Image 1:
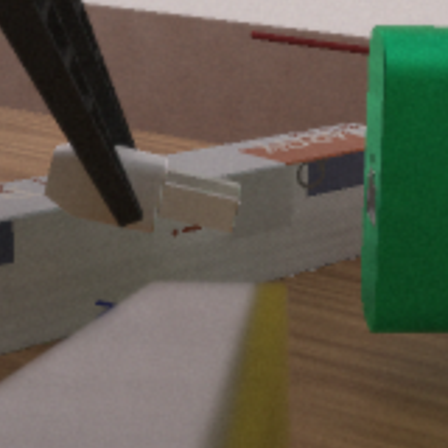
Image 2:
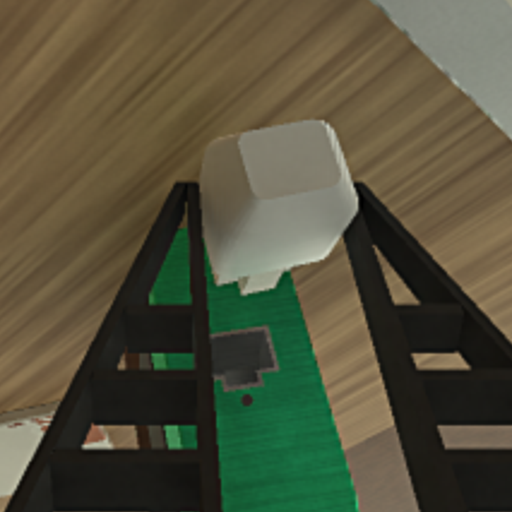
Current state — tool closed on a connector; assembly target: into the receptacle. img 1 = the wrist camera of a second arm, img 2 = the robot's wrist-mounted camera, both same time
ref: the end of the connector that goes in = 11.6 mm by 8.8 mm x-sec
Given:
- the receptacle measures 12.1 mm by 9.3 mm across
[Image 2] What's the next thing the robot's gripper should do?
Swing the connector's back end 4 deg left and 12 deg farther from the camera, pivoting on its tip. Roll it 4 deg clockwise, as seen from its back end. Shift the connector 0.8 mm right and 2.6 mm closer to the camera. Then push it straight in.
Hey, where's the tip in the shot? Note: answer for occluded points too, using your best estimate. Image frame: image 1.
(234, 211)
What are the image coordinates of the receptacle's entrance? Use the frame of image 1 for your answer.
(371, 199)
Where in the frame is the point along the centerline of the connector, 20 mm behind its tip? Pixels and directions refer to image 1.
(135, 189)
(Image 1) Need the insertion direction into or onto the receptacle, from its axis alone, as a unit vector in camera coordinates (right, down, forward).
[0.99, 0.01, 0.15]
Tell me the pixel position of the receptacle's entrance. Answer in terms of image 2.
(235, 353)
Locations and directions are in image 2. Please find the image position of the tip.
(247, 257)
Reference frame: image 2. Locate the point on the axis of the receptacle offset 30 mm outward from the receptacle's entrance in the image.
(251, 265)
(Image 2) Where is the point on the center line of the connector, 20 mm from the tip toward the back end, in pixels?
(267, 210)
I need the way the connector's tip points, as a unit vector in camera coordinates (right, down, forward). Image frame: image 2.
[-0.04, 0.43, 0.90]
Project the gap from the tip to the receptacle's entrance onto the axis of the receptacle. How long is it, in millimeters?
27.7 mm
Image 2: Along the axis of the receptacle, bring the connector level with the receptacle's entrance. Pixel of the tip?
(233, 338)
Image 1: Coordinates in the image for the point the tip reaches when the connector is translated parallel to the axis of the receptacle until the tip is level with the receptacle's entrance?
(370, 212)
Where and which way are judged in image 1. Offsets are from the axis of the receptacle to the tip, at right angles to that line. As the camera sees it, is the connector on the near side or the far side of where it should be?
the far side
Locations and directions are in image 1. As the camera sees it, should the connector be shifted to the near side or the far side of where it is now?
the near side
